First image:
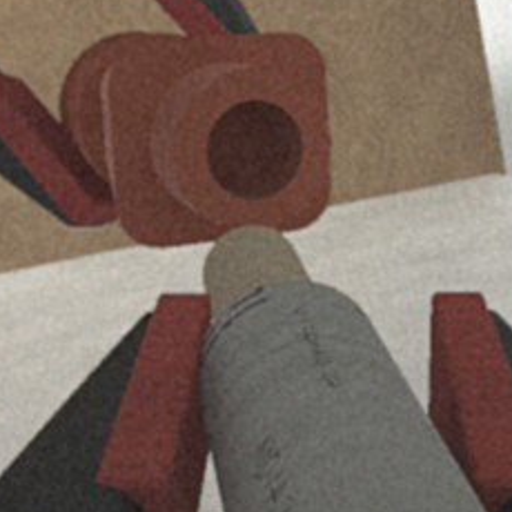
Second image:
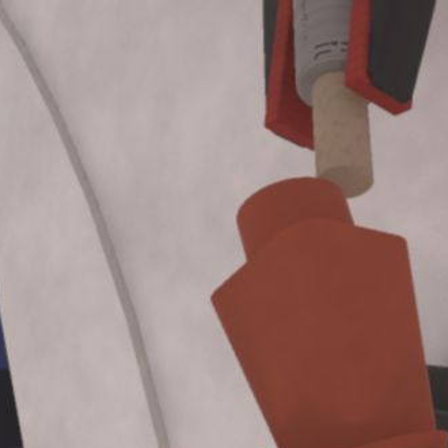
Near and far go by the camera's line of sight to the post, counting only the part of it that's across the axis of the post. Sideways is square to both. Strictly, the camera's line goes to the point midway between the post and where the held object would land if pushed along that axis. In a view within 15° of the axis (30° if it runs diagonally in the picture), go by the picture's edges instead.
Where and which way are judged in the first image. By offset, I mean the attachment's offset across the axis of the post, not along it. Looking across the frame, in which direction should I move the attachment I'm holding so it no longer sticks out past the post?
To the left.
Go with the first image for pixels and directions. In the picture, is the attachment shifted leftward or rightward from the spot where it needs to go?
It's shifted rightward.
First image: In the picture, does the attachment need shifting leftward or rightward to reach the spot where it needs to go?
It needs shifting leftward.
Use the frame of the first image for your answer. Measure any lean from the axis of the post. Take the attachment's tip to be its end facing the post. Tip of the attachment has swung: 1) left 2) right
2
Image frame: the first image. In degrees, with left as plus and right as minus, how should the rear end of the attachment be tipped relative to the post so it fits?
-12°
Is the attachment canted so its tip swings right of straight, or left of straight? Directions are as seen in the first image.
Right
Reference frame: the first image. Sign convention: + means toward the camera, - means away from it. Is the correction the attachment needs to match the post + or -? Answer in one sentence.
The correction is -.
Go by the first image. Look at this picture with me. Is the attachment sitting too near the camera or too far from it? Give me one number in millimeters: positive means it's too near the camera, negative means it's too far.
+10 mm
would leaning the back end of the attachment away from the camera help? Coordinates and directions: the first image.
no
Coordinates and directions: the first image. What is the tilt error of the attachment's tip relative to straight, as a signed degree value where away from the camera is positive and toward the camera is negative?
-5°
